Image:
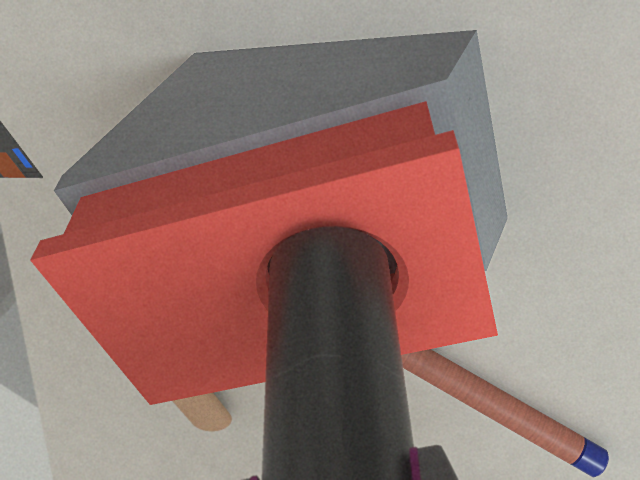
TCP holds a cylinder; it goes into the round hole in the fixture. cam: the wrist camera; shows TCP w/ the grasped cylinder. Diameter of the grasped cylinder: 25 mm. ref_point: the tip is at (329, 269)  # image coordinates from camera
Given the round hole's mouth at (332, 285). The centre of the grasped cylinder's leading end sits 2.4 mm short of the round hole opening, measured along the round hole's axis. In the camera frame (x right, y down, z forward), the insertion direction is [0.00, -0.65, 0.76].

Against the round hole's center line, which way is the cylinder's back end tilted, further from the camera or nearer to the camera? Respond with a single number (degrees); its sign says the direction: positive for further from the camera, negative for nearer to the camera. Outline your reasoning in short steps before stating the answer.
Tip at (329, 269)
30 mm back along its center line: (335, 393)
If it were straight, that would be at (330, 385)
The difference has a component of 8.4 px further from the camera
At about 3.45 px/mm, that's 8.4 / 3.45 = 2.4 mm
Its back end leans asin(2.4 / 30) = 5° that way, so its tip points nearer to the camera
Final answer: 5
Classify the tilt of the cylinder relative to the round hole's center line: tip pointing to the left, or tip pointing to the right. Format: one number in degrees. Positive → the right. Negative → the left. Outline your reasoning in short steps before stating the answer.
Tip at (329, 269)
30 mm back along its center line: (335, 393)
If it were straight, that would be at (330, 385)
The difference has a component of 4.3 px to the right
At about 5.66 px/mm, that's 4.3 / 5.66 = 0.8 mm
Its back end leans asin(0.8 / 30) = 2° that way, so its tip points to the left
Final answer: -2
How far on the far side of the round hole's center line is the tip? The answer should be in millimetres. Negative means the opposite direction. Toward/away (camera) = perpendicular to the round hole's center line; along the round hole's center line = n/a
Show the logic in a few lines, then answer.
Tip at (329, 269), round hole at (332, 285)
Gap along the axis ≈ 2.4 mm
Pushed straight in, it lands at (328, 261)
Its miss has a component of 24.0 px nearer to the camera
Scale that way ≈ 3.34 px/mm
Offset = 24.0 / 3.34 = 7.2 mm
Final answer: -7.2
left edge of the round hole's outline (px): (265, 286)
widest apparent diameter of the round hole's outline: 134 px
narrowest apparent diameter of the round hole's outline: 96 px
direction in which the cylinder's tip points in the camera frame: [-0.03, -0.71, 0.71]
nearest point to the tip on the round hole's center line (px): (332, 293)
